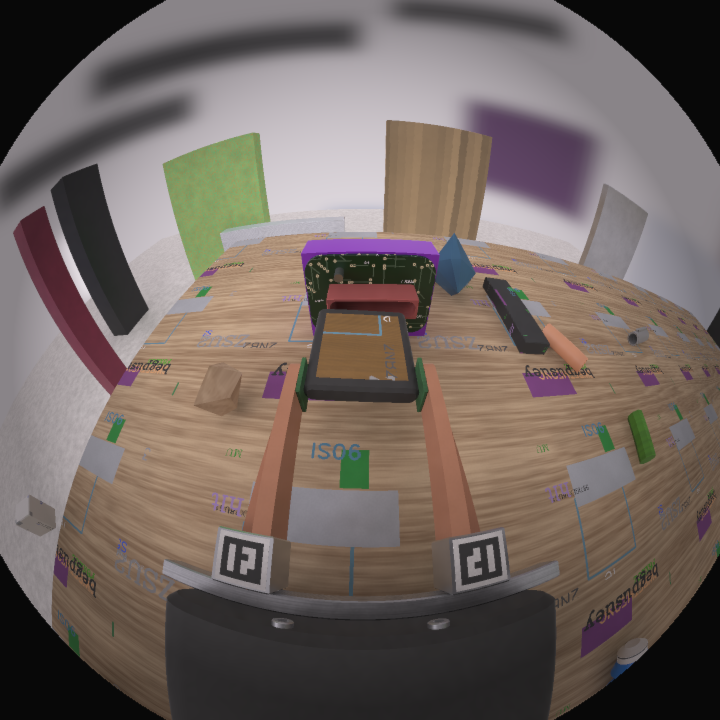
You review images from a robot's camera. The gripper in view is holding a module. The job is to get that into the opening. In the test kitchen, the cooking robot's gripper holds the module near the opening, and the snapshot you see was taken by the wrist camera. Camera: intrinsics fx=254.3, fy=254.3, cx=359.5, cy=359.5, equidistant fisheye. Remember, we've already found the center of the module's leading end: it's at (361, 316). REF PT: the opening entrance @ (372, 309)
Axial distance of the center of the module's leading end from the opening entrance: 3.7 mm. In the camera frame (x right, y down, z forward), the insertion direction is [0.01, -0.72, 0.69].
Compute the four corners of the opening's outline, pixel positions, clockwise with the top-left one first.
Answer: (329, 301), (416, 302), (413, 317), (330, 316)
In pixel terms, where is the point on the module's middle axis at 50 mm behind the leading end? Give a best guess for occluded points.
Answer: (361, 395)
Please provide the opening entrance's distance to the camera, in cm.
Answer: 13.5 cm
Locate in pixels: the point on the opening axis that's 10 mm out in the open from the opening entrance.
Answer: (373, 320)
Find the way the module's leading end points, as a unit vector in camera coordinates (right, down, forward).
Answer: [0.01, -0.72, 0.69]
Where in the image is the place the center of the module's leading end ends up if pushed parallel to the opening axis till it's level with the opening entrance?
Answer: (361, 312)
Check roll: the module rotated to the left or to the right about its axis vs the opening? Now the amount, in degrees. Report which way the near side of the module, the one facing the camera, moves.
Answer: Right, 3°
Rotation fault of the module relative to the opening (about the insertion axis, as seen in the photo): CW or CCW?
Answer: CW
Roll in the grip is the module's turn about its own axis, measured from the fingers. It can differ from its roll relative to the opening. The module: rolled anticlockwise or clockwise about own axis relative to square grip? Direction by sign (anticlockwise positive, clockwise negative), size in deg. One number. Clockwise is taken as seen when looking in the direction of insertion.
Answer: -3
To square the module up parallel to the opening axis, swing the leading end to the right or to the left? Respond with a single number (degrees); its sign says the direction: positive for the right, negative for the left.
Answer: 0
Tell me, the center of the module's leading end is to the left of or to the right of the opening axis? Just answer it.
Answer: Left
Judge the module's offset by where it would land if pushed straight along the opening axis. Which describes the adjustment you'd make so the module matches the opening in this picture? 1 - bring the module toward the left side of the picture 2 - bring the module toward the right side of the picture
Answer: 2
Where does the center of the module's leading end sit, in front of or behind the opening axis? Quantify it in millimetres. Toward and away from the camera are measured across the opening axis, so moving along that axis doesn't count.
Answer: Behind, 1.7 mm
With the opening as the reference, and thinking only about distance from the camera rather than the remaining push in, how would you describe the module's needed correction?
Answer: Closer to the camera
